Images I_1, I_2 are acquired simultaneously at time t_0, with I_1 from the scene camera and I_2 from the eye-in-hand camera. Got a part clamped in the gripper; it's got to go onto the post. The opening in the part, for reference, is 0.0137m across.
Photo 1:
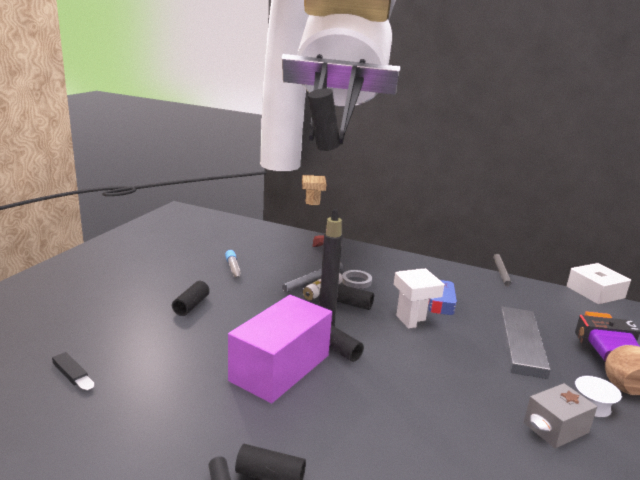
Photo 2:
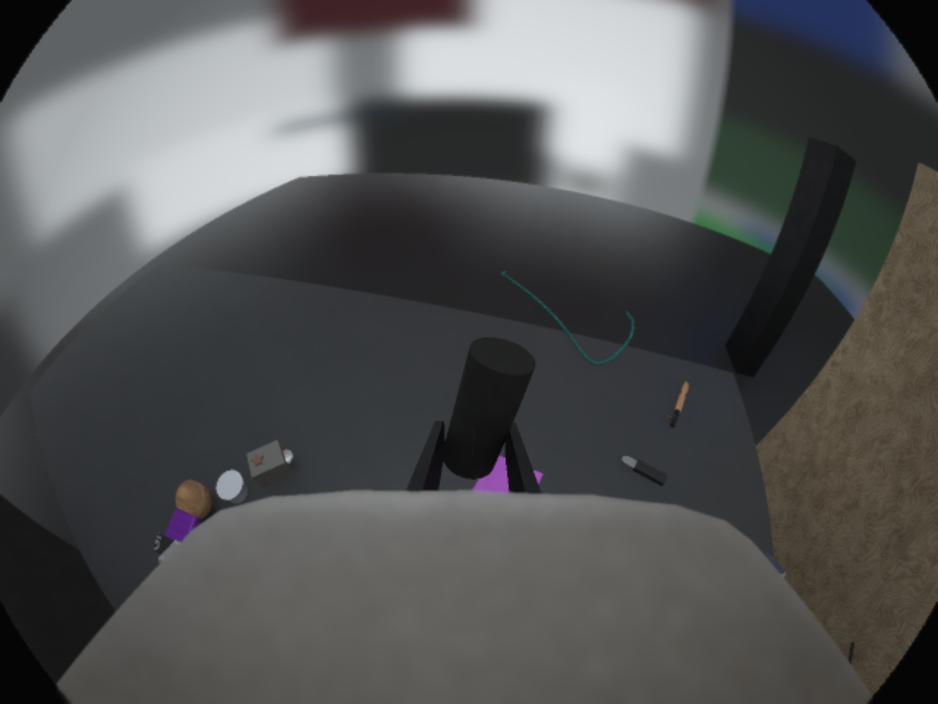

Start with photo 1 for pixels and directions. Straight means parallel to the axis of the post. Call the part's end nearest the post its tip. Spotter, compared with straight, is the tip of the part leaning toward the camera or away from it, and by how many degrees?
Away from the camera, 12°

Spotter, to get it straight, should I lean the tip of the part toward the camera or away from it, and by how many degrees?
Toward the camera, 12°

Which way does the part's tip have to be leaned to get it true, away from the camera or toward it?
Toward

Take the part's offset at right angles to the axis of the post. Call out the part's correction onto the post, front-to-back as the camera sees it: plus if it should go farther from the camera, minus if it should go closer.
+32 mm

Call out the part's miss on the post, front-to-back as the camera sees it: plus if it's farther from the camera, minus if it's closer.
-32 mm

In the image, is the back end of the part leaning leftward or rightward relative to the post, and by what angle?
Leftward, 12°

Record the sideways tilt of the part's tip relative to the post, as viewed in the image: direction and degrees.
Right, 12°

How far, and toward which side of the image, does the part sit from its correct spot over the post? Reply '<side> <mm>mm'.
left 9mm

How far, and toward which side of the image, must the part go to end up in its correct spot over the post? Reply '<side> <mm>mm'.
right 9mm
